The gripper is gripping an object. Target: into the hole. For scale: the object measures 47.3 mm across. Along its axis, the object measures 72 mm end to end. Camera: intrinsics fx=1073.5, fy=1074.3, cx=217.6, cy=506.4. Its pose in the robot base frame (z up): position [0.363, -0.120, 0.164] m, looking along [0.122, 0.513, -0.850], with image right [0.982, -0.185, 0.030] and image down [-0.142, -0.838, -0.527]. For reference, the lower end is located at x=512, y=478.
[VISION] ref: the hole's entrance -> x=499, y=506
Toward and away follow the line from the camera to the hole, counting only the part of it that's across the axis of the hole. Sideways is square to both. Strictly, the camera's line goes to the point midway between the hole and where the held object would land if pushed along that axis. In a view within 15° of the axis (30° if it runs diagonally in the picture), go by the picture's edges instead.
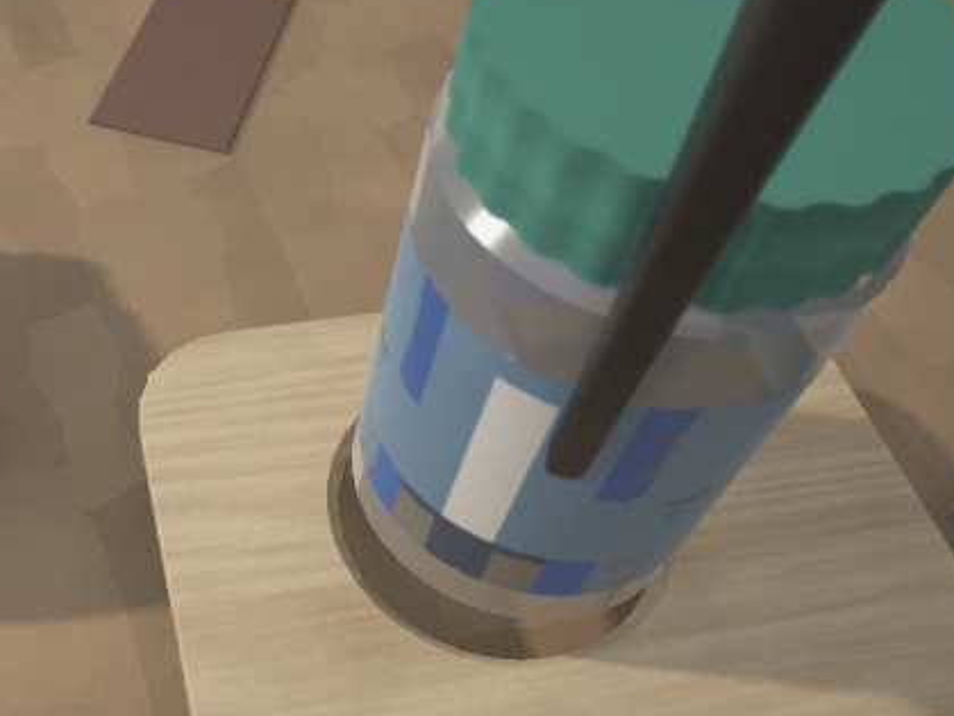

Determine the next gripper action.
It's lined up and straight, so guide it straight in.

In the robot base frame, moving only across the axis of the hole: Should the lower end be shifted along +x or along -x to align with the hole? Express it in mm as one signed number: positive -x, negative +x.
-0.1

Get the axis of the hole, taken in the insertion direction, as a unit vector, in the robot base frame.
[0.00, 0.00, -1.00]

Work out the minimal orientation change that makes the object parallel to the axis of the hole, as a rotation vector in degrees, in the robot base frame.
[0, 0, 0]
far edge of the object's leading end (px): x=561, y=377
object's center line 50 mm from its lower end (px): x=637, y=218
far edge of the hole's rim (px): x=551, y=396
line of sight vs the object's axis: 37°
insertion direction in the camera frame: [-0.03, 0.53, 0.85]
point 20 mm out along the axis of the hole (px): x=536, y=429
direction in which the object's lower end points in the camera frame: [-0.03, 0.53, 0.85]
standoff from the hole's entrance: 7.9 mm
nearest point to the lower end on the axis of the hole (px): x=512, y=478
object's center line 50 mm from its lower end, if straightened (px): x=637, y=218
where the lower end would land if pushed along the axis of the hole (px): x=499, y=507
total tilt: 0°
